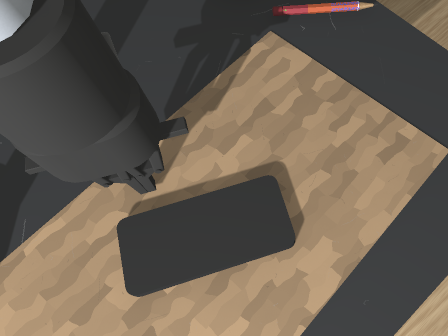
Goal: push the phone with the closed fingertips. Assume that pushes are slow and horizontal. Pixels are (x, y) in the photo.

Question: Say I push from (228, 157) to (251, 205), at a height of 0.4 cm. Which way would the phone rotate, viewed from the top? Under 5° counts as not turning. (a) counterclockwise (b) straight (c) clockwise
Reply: c
